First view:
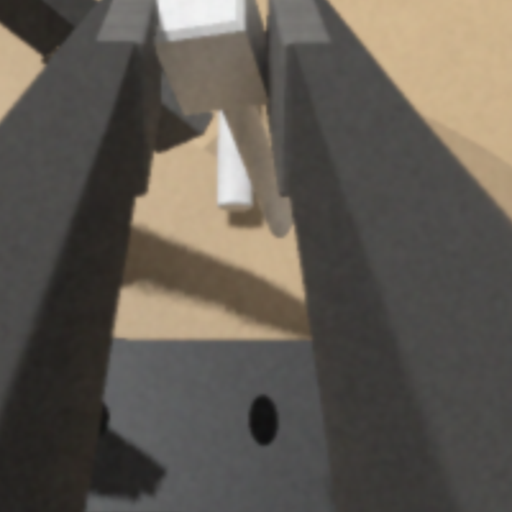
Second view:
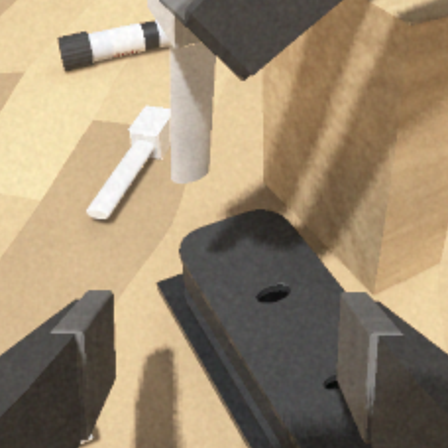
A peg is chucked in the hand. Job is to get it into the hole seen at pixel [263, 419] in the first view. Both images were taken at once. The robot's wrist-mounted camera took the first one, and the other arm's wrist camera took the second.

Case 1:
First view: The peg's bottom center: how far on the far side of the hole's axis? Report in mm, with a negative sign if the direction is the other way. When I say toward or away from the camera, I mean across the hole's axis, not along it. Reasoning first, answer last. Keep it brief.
The first view: bottom at [280, 216], hole at [263, 419]
The second view: bottom at [190, 174], hole at [273, 293]
Let g be the gap along the axis, d the offset away from the first view's camera, and s the offset to the right in the first view
s ≈ -1.2 mm
In the first view it looks 33.0 mm out along the axis: 0.32 g + 0.95 d + 0.01 s = 33.0
In the second view it looks 24.8 mm out along the axis: 0.68 g - 0.26 d + 0.69 s = 24.8
Solving: g = 45.2 mm, d = 19.5 mm
Answer: 19.5

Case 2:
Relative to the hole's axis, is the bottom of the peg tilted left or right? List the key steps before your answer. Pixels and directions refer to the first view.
Bottom at [280, 216]
50 mm back along its center line: [213, 39]
If it were straight, that would be at [299, 37]
The difference has a component of 85.6 px left
At about 7.31 px/mm, that's 85.6 / 7.31 = 11.7 mm
Its tail end leans asin(11.7 / 50) = 14° that way, so its bottom points right
Answer: right

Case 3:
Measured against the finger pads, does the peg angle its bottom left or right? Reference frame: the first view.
right

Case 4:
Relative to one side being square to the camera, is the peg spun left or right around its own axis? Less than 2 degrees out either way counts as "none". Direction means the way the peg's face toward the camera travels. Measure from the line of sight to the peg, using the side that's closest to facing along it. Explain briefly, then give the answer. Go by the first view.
Across its bottom, its midline runs from [269, 218] to [291, 215]
Square to the camera, that would run from [269, 220] to [290, 212]
So it's rolled about 16° left
Answer: left
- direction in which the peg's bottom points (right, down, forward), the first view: [0.23, 0.63, 0.74]
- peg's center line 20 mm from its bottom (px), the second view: [191, 108]
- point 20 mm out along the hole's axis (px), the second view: [274, 236]
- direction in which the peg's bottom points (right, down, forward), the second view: [-0.05, 0.47, 0.88]
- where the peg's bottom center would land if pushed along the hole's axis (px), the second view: [202, 315]
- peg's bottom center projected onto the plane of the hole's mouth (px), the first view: [268, 323]

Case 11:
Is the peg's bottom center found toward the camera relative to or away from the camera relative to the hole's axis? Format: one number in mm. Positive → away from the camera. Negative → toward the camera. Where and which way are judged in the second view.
-6.7

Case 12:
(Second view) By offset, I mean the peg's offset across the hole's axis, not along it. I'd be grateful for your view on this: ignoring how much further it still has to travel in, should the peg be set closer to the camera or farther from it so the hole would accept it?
farther
